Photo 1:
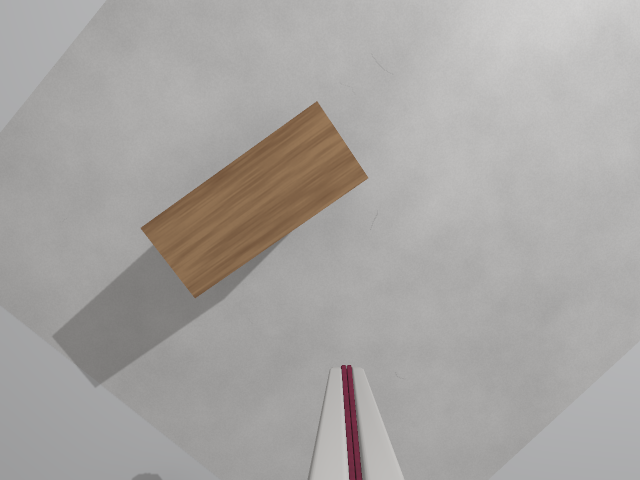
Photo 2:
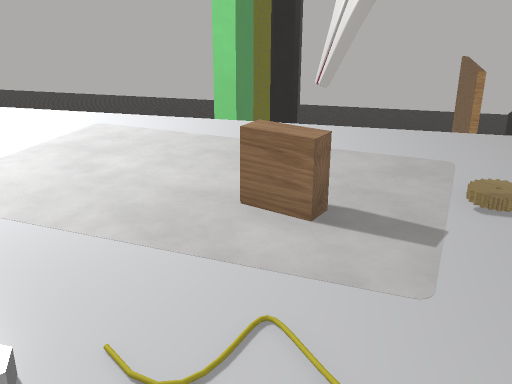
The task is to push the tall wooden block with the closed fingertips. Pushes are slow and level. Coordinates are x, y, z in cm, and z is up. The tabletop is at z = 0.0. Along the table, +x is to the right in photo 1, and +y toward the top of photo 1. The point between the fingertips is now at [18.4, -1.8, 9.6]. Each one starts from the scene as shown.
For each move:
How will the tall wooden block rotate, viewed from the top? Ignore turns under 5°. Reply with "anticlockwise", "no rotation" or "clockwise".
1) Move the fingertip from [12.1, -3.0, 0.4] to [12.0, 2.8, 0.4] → clockwise
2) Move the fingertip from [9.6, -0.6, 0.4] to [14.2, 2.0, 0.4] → no rotation
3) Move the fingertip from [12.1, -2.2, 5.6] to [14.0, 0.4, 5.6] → no rotation
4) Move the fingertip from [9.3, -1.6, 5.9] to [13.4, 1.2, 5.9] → no rotation
